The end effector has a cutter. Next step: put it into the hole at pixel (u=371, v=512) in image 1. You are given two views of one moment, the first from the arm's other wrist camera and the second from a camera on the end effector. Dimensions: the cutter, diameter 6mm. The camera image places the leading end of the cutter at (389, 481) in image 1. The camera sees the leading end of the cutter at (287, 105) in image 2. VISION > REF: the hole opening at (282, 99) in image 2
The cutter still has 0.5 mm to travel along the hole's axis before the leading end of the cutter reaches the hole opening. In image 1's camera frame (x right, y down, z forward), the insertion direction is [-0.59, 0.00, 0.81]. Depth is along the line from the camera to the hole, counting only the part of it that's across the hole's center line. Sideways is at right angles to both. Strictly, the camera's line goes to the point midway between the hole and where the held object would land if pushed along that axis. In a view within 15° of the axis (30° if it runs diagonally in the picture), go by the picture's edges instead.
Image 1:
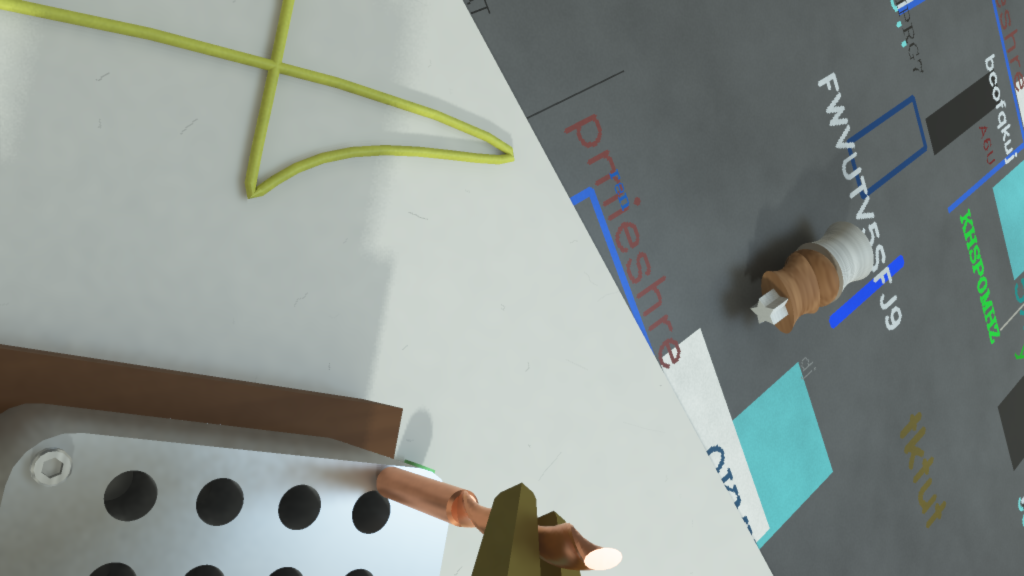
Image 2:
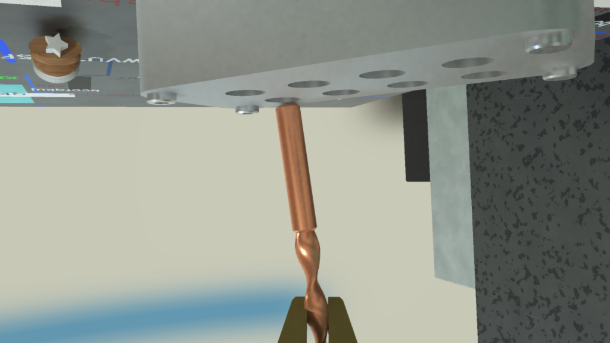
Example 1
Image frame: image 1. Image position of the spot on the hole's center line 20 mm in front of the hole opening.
(424, 536)
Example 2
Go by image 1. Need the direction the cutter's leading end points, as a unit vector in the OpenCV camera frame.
[-0.52, 0.05, 0.85]
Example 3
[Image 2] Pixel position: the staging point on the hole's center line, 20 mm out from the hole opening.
(286, 187)
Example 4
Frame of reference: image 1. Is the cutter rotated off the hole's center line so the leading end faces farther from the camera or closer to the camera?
farther
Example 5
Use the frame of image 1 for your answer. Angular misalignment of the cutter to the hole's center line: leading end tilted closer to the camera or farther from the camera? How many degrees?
farther, 5°
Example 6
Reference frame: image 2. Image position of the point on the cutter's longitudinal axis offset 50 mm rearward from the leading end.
(316, 311)
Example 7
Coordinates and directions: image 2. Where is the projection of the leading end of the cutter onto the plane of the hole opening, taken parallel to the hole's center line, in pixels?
(287, 103)
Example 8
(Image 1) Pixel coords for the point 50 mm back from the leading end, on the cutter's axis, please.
(527, 531)
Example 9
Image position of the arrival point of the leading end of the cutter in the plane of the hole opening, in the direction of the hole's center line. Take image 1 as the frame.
(388, 481)
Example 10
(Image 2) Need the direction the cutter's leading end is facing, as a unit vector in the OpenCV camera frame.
[-0.14, -0.99, 0.01]
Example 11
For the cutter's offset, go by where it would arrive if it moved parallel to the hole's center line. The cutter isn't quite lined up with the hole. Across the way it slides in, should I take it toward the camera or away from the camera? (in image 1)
toward
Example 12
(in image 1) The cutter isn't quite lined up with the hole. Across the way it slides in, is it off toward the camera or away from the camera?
away
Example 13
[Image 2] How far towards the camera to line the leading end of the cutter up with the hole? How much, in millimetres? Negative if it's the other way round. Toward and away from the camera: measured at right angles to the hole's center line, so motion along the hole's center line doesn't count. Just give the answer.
+6
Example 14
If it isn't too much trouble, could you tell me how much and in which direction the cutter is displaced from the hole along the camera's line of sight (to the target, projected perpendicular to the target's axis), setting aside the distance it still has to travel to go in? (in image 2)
6 mm away from the camera
